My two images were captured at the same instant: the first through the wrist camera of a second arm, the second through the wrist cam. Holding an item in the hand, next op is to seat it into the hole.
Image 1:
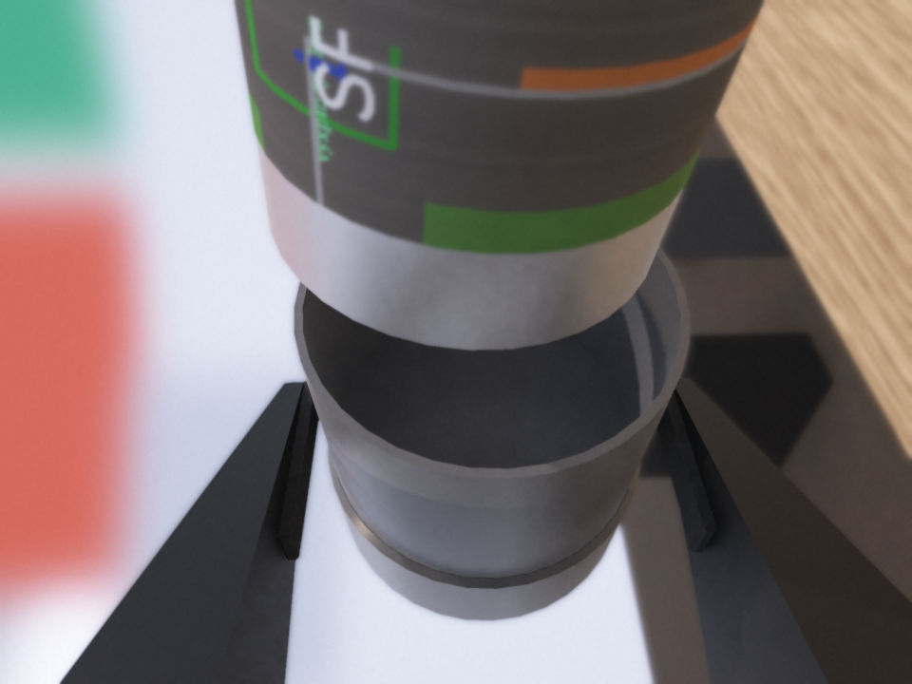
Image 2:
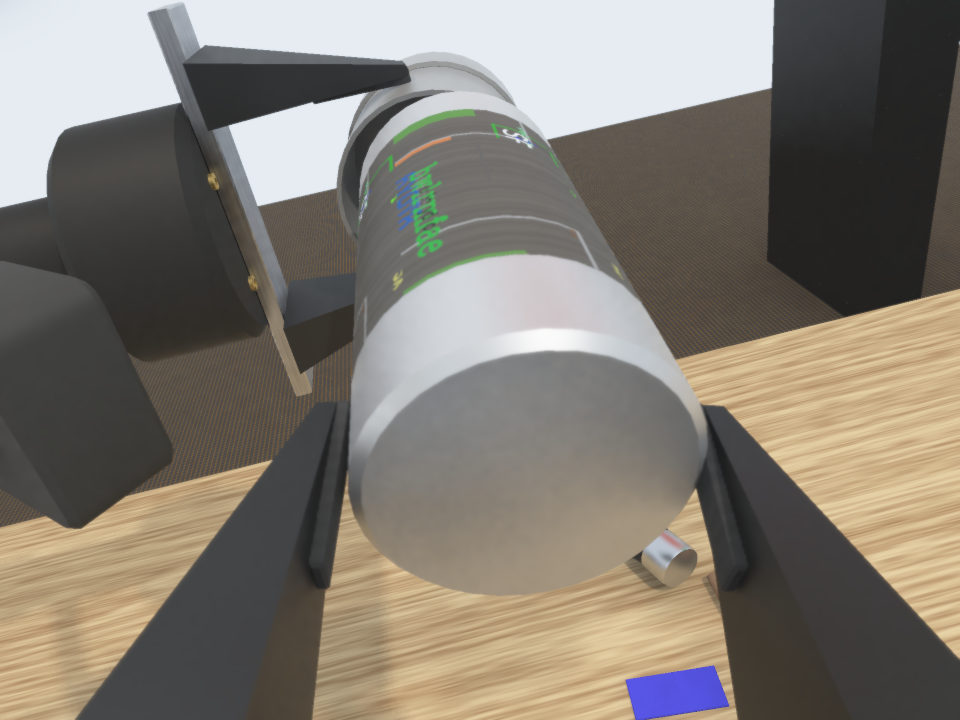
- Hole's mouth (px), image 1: (490, 298)
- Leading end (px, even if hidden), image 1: (463, 211)
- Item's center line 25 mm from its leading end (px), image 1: (484, 47)
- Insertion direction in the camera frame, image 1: [0.01, 0.60, 0.80]
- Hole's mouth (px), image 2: (438, 195)
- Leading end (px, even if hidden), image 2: (459, 190)
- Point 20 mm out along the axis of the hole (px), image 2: (438, 218)
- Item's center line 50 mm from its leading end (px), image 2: (480, 276)
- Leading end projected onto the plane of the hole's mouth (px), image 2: (458, 178)
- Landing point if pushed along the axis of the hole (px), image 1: (463, 265)
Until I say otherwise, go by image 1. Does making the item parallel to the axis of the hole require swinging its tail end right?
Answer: No
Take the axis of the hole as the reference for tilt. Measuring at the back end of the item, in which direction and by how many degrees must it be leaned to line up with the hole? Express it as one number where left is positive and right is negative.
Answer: +5.4°
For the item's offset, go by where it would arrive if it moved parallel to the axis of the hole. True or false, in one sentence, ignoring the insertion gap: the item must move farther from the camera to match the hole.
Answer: False, it must not move farther from the camera.
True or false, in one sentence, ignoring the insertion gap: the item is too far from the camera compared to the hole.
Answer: True, it is too far from the camera.
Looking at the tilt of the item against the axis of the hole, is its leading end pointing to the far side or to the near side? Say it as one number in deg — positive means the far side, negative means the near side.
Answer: -3.5
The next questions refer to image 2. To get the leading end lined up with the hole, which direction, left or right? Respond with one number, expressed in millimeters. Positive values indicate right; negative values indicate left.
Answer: -6.2
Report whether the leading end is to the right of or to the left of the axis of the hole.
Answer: Right
